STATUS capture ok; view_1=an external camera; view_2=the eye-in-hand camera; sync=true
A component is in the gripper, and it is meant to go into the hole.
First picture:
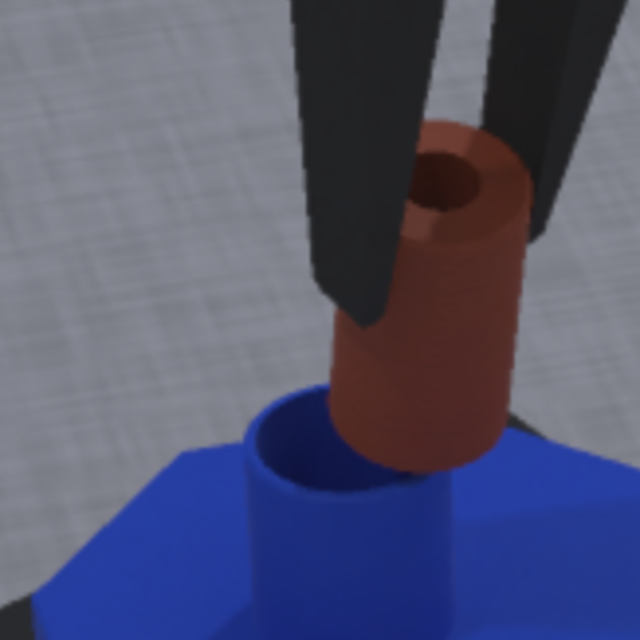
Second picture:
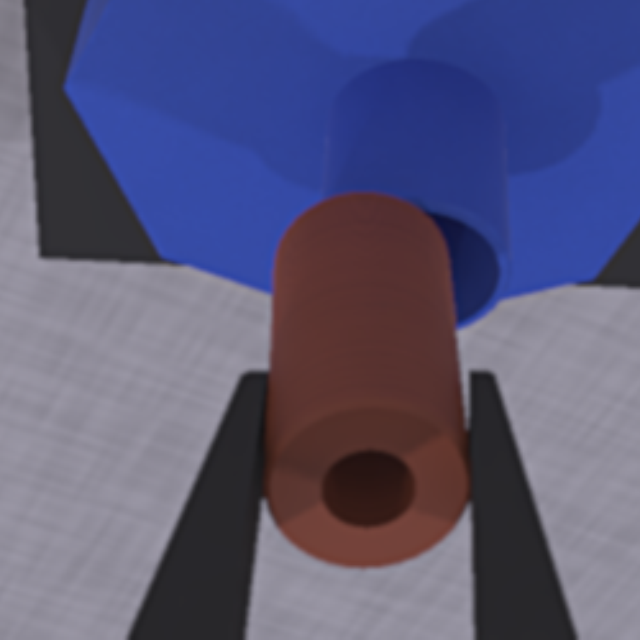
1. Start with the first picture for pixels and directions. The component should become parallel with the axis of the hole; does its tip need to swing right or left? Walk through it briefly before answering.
Tip at [418, 406]
30 mm back along its center line: [438, 180]
If it were straight, that would be at [407, 139]
The difference has a component of 28.8 px right
At about 10.89 px/mm, that's 28.8 / 10.89 = 2.6 mm
Its rear end leans asin(2.6 / 30) = 5° that way, so its tip points left
=> right
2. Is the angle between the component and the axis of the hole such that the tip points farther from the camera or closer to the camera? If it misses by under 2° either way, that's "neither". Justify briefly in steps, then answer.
If it were straight, the component would be seen about 55° from end-on
It's seen about 44° from end-on
Its rear end leans 55 - 44 = 11° closer to the camera, so its tip points farther from the camera
=> farther
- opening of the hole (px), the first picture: [346, 438]
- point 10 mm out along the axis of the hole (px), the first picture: [342, 352]
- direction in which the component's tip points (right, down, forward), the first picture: [-0.14, 0.61, 0.78]
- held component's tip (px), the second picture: [361, 267]
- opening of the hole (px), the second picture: [413, 273]
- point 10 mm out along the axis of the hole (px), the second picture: [412, 353]
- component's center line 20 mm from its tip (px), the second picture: [365, 406]
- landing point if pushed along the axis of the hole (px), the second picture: [362, 238]
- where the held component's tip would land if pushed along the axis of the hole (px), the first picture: [419, 439]
